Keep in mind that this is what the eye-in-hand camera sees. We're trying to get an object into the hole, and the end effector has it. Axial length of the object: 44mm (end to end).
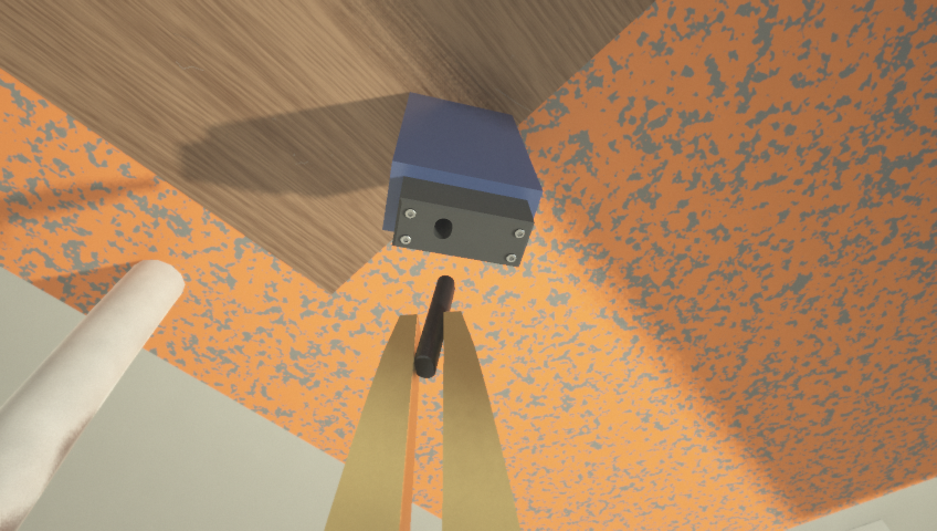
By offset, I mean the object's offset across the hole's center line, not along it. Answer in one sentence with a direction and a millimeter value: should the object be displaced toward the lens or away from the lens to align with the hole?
It should be displaced 4.7 mm toward the lens.
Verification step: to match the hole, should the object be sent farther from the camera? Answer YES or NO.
NO
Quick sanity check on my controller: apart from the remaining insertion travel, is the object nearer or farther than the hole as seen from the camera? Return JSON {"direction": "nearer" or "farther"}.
{"direction": "farther"}
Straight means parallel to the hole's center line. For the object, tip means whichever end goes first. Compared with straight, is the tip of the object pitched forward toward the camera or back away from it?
The tip is pitched back away from the camera.
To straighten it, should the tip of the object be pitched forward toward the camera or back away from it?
The tip should be pitched forward toward the camera.
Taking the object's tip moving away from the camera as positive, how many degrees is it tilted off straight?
3°
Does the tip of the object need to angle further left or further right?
Further left
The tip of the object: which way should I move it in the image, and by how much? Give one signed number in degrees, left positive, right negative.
8°
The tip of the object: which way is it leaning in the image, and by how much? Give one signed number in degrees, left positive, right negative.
-8°
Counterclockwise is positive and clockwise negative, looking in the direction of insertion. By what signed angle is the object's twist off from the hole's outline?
+17°
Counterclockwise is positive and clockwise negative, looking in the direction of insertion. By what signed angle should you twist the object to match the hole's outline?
-17°
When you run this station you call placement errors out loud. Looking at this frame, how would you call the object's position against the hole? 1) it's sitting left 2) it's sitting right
2
